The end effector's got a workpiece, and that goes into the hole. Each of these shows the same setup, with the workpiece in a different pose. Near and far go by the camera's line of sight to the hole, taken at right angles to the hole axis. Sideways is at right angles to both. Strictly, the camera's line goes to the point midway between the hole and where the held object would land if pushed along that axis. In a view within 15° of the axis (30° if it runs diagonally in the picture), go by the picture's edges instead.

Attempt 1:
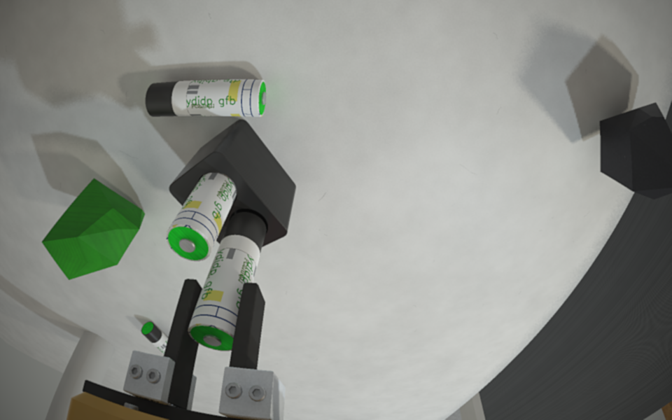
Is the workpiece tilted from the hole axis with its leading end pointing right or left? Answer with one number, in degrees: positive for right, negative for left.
0
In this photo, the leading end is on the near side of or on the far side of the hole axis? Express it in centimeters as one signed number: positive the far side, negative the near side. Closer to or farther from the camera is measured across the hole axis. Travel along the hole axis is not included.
0.0
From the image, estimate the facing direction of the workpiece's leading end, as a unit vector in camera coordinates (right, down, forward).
[0.00, -0.59, 0.81]

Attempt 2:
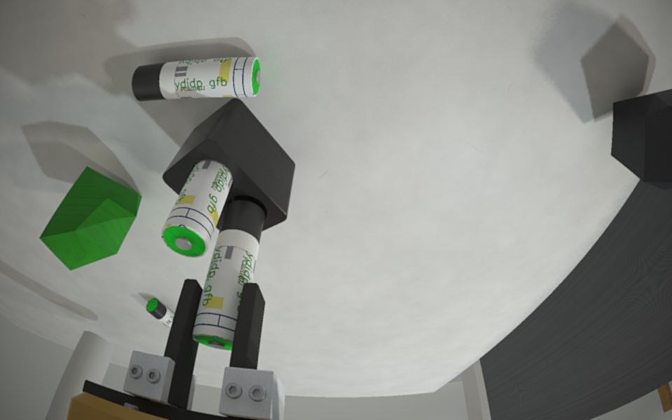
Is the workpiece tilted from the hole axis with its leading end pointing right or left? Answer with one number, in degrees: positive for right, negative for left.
-1
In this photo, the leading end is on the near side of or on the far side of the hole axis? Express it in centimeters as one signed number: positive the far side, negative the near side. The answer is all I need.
-0.1
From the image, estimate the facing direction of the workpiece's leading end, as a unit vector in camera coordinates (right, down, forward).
[0.01, -0.75, 0.66]

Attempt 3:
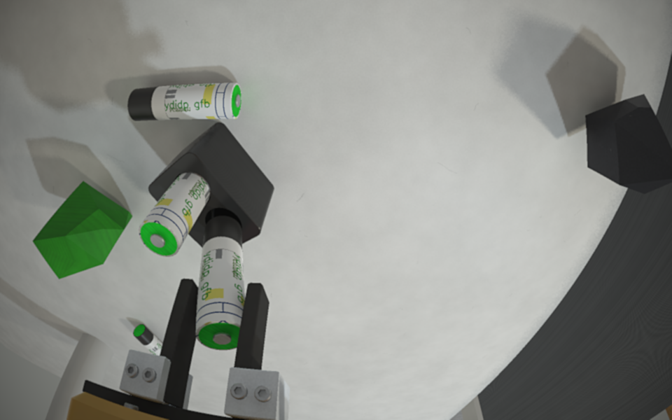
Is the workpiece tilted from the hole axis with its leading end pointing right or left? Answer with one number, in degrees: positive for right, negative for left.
-13
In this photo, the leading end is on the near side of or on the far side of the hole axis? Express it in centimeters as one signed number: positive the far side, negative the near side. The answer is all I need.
0.1
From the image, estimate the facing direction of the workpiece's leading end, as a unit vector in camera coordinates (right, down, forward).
[-0.26, -0.54, 0.80]

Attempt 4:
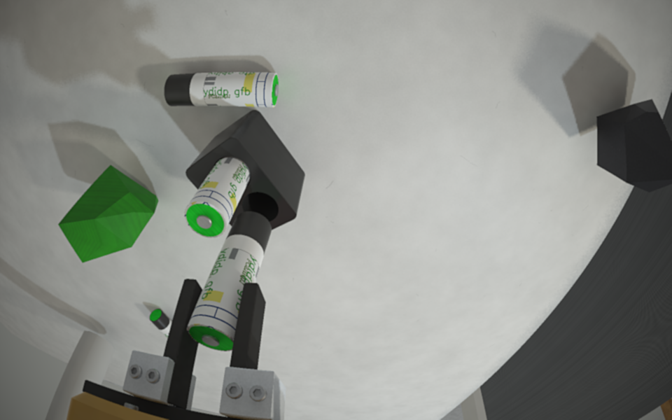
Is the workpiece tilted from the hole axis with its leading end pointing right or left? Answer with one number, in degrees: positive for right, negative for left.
2
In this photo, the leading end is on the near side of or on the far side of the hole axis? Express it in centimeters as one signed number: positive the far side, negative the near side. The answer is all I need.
0.0
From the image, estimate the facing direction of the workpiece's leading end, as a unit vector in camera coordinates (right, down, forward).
[0.06, -0.60, 0.80]

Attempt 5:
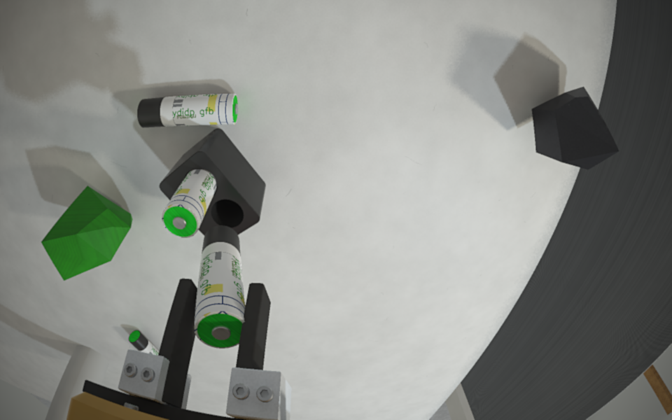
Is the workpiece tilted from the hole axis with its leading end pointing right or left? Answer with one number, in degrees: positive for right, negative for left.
-7
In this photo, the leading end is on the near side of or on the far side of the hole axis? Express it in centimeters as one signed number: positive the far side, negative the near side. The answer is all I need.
-0.2
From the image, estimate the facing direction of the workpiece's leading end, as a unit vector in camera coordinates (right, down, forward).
[-0.30, -0.40, 0.86]

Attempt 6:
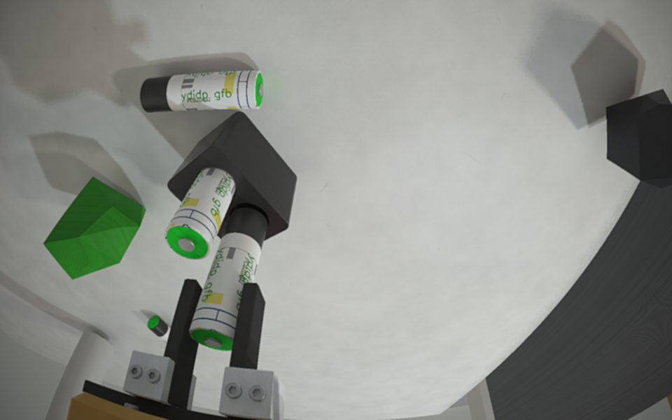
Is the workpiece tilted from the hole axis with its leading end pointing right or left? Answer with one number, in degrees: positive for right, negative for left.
1
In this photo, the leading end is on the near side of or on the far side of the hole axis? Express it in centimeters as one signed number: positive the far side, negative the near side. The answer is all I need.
0.0
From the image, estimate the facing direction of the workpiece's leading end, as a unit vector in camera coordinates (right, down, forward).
[0.02, -0.65, 0.76]

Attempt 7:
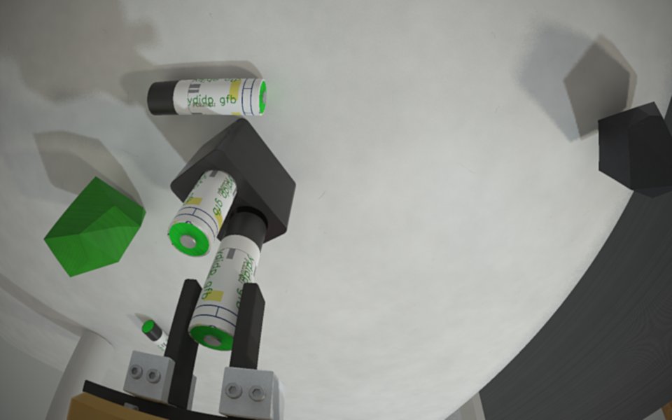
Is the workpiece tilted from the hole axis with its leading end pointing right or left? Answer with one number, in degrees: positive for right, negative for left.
0
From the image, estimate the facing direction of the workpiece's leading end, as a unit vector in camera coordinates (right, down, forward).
[0.00, -0.59, 0.81]

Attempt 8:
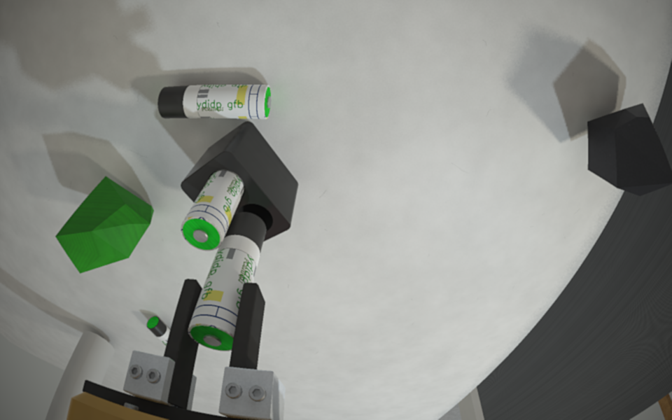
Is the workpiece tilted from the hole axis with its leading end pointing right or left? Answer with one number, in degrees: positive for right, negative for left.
0
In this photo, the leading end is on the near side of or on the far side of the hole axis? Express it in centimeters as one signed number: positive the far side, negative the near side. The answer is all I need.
-0.6
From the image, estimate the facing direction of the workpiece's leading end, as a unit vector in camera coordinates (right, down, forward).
[0.00, -0.59, 0.81]
